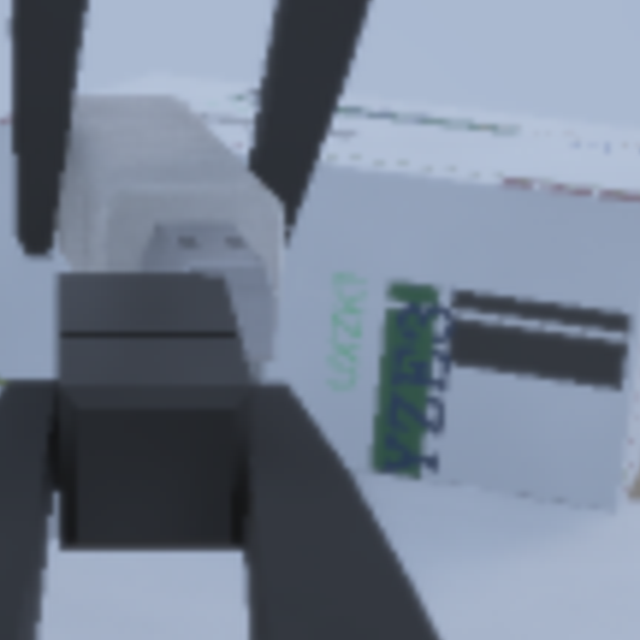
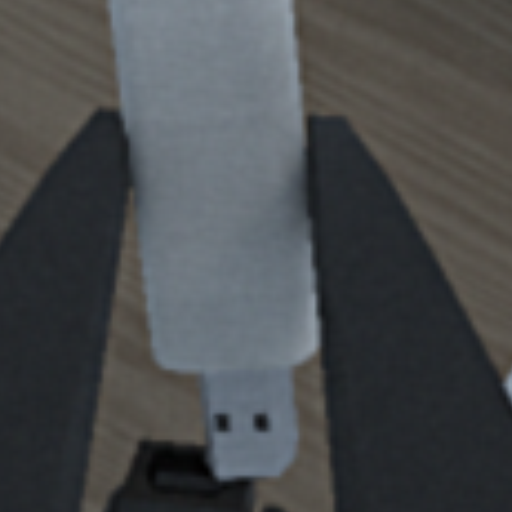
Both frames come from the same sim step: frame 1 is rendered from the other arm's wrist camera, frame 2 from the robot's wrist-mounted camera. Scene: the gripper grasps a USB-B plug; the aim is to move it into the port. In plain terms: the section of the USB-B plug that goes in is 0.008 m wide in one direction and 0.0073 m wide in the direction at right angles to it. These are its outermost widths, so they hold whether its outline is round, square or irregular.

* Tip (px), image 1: [224, 313]
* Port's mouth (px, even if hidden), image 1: [140, 348]
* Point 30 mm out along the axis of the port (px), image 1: [126, 232]
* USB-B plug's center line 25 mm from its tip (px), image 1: [160, 223]
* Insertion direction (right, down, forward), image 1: [0.05, 0.33, -0.94]
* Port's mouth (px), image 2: [189, 473]
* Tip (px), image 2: [252, 458]
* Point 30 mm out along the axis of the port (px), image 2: [197, 177]
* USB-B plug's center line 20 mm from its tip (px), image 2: [230, 258]
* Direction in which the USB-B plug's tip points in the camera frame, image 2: [0.10, 0.95, 0.28]
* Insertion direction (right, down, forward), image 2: [-0.03, 0.95, 0.31]
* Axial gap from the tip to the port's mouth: 3.2 mm
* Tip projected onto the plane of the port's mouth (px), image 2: [250, 489]
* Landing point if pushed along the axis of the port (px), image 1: [227, 327]

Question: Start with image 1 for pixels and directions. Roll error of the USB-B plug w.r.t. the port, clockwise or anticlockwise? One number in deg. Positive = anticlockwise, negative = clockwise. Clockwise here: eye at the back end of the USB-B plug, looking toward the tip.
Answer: +1.8

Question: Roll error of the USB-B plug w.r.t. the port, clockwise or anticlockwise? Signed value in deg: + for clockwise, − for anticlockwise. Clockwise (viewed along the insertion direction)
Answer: -1.8

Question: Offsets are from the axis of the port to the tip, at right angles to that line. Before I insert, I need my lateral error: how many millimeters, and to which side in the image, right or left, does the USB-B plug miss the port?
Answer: 6.2 mm, right

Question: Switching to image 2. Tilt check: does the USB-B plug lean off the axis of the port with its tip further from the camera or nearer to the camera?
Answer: Nearer

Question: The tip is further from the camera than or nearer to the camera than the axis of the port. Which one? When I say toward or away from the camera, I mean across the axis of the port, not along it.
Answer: Nearer

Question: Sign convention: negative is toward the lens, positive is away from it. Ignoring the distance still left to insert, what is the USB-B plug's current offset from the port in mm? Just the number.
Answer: -2.3
